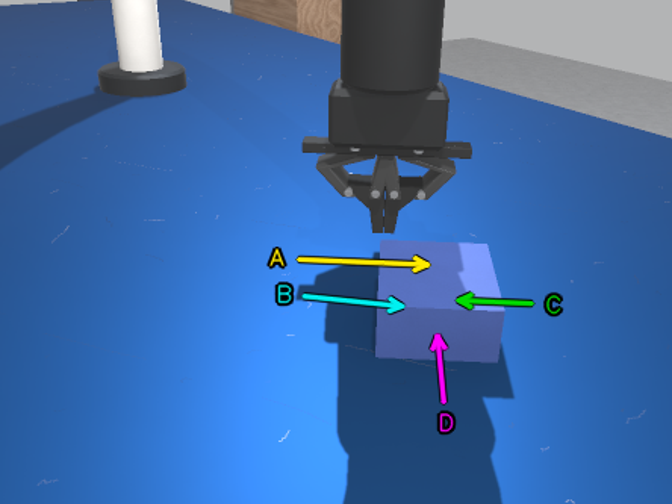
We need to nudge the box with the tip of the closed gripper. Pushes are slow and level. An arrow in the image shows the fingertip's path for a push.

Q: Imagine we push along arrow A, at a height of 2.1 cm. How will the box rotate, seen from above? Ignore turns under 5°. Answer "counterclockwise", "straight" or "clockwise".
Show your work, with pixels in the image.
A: The push goes from (299, 259) to (426, 264).
In the image, it goes mostly right.
The center of mass is at (434, 296). Projected to the push's height, it's at (436, 283).
The push's line passes above the center of mass.
Pushing right, above the center of mass, turns it clockwise.
Answer: clockwise
